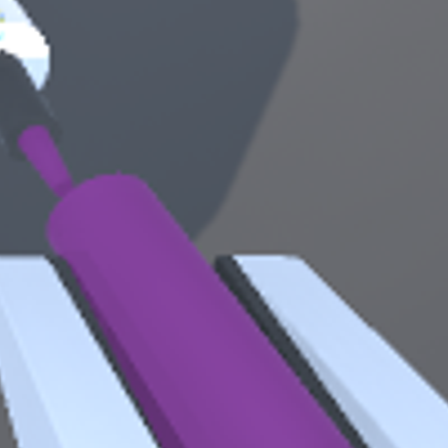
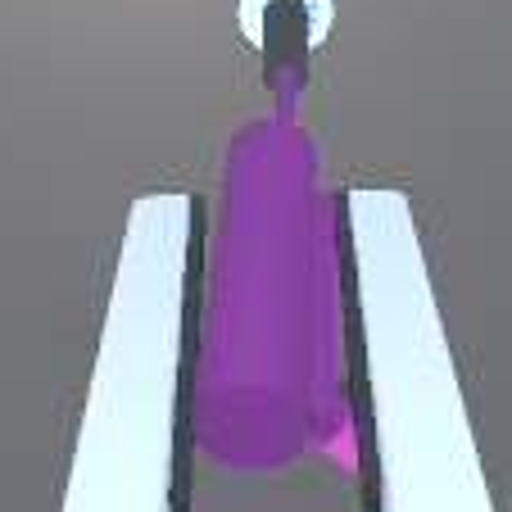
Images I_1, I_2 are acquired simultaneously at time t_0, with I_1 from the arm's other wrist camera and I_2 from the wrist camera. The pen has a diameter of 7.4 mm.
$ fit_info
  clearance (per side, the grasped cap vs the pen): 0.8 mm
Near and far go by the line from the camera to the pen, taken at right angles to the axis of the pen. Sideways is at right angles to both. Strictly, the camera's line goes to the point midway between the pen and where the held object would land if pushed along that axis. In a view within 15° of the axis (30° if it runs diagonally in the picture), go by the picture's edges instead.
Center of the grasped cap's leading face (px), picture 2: (271, 153)
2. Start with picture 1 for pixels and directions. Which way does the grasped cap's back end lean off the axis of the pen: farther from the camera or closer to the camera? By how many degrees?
Farther, 2 degrees
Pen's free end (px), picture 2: (284, 122)
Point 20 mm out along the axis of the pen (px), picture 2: (283, 236)
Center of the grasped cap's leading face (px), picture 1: (98, 215)
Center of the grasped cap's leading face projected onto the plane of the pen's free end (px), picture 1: (78, 185)
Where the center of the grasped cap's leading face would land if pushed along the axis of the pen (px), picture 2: (272, 124)
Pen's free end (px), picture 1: (64, 188)
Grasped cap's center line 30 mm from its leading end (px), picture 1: (246, 429)
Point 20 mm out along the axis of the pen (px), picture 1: (138, 309)
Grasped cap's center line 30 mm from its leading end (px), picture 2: (255, 355)
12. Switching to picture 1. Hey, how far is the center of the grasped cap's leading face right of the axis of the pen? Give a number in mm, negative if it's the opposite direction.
1.5
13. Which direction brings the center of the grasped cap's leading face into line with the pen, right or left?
Left
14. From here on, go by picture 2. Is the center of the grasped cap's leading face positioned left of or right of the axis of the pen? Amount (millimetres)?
Left, 1.6 mm
